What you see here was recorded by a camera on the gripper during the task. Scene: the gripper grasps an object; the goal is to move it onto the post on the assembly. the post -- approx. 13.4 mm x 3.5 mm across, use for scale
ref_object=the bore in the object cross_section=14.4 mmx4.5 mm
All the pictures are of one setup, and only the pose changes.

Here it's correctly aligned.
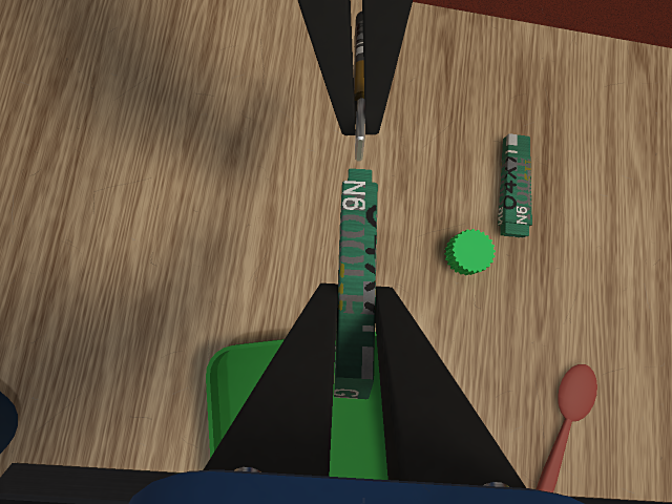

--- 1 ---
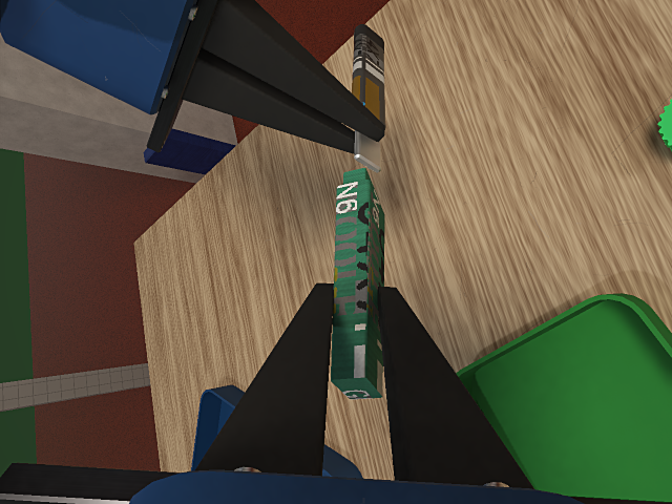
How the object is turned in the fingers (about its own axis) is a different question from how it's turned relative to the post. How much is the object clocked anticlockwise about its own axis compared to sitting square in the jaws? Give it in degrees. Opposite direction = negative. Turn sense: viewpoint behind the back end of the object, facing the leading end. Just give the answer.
21.9
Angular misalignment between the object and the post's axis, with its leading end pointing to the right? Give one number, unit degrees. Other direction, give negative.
0.0
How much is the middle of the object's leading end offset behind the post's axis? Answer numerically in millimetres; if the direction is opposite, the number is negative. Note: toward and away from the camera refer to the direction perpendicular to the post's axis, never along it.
-1.8

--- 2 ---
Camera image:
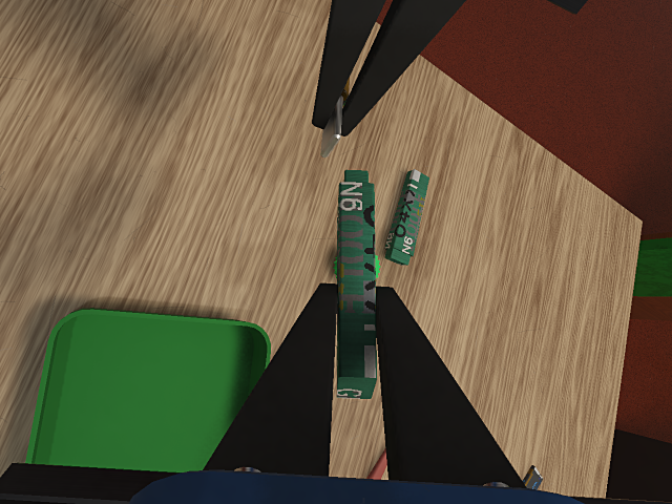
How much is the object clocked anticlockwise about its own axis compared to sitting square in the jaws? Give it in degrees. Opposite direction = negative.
0.0
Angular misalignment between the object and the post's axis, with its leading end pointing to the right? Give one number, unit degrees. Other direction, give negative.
-1.6
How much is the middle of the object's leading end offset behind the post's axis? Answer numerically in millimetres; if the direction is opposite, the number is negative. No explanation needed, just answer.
5.8

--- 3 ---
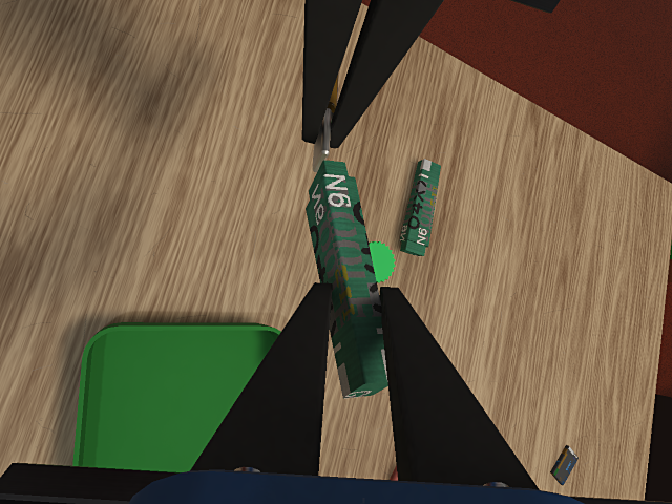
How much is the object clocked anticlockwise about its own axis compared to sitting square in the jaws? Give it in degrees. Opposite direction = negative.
-18.9
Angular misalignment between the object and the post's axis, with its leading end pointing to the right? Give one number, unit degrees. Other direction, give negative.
-11.8
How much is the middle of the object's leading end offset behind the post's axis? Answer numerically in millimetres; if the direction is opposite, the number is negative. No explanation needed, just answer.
-7.3

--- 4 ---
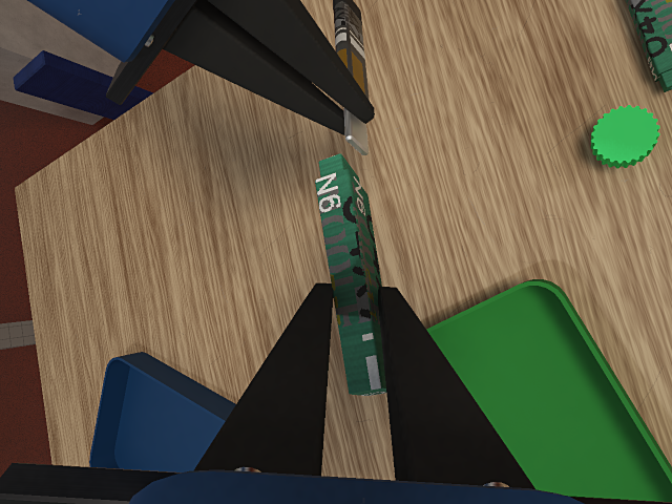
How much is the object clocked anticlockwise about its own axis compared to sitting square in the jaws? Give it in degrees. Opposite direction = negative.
23.9
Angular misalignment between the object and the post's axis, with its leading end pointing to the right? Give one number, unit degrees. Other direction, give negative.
-5.2
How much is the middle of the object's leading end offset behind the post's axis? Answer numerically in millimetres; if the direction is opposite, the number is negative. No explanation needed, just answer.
-7.5

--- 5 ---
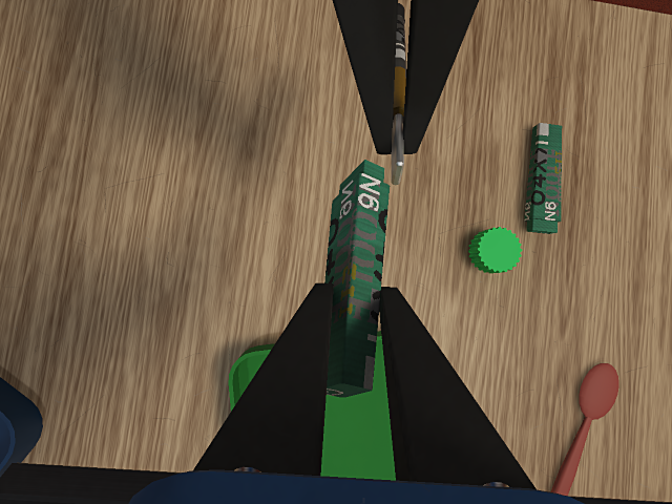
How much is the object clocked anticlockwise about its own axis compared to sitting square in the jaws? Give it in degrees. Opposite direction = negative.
-27.3
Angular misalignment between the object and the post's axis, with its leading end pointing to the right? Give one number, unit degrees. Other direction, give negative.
2.7
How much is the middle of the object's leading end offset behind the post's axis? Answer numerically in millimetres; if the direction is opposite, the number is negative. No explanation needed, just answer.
-3.0

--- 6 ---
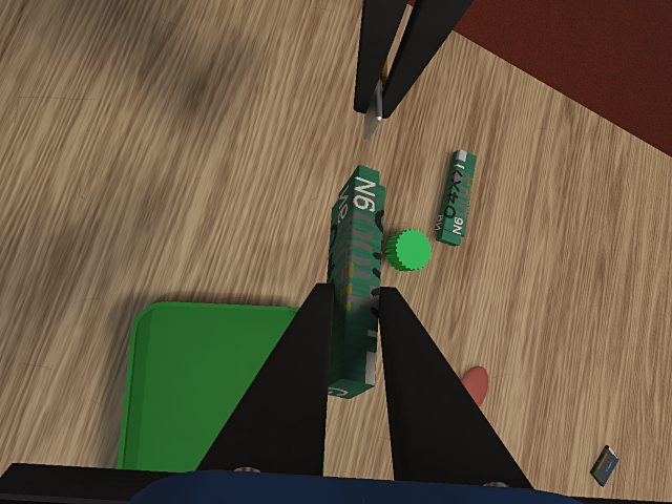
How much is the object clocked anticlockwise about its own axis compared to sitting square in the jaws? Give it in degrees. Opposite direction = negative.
-21.8
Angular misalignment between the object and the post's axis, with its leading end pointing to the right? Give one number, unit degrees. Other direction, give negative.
0.8
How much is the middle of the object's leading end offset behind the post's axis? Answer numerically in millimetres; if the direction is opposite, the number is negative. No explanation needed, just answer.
2.0

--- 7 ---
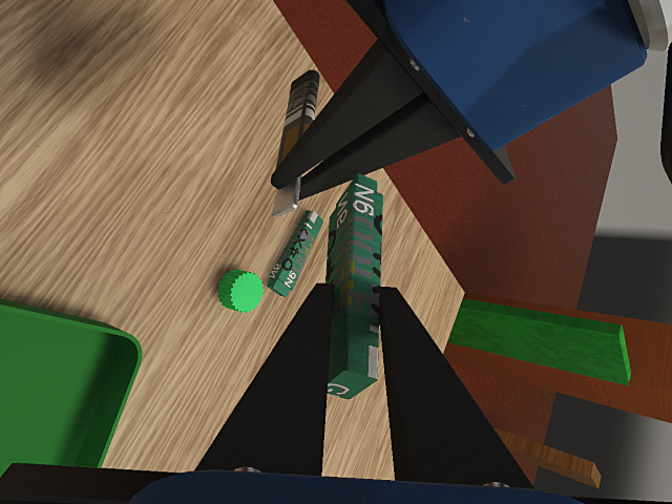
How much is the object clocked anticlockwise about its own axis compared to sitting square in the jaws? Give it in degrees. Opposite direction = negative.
-24.1
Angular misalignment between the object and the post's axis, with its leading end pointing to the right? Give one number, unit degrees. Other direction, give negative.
0.9
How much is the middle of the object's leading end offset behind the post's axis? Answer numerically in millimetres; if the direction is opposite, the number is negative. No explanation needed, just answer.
-19.0
